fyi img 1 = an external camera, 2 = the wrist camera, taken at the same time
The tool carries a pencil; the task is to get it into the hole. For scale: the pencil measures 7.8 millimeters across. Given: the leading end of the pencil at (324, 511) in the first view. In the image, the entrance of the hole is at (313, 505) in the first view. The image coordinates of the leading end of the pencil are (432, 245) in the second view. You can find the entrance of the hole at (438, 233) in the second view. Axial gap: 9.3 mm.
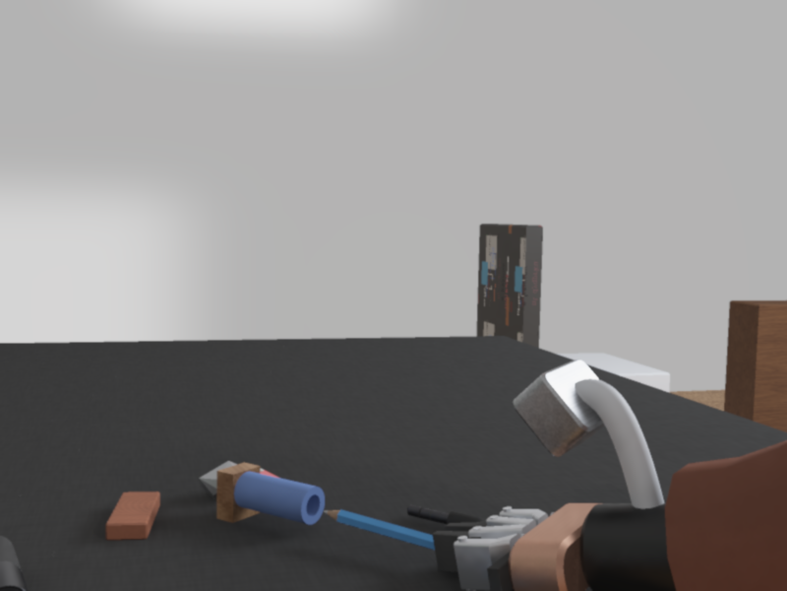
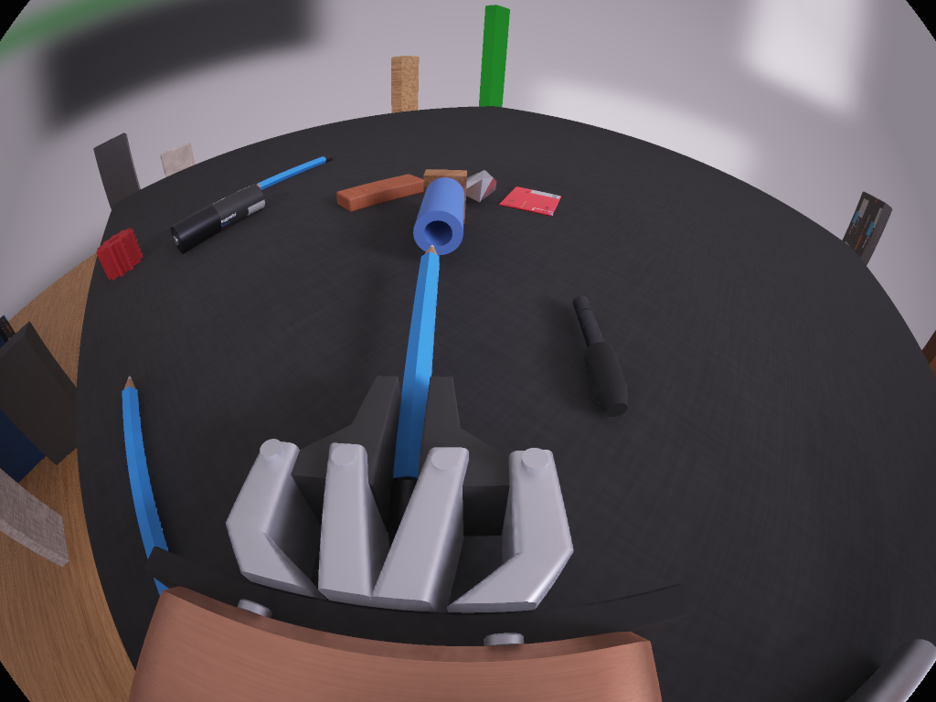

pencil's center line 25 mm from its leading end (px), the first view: (360, 521)
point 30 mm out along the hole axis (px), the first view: (355, 515)
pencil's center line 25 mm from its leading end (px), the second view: (428, 280)
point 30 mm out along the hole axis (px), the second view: (432, 269)
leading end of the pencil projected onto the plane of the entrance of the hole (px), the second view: (434, 235)
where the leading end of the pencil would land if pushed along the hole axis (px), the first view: (311, 508)
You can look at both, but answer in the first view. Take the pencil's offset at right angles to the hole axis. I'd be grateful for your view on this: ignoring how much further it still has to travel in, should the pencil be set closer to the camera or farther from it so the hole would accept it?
farther
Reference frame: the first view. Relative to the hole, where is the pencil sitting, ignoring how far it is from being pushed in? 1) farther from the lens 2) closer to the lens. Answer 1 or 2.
2
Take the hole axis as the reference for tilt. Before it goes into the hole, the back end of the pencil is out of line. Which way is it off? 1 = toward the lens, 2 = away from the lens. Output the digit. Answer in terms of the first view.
2
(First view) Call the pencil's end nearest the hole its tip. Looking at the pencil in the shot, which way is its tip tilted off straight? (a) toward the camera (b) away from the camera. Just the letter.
a
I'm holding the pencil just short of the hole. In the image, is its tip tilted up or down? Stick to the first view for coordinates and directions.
Up
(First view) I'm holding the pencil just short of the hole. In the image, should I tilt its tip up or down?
Down
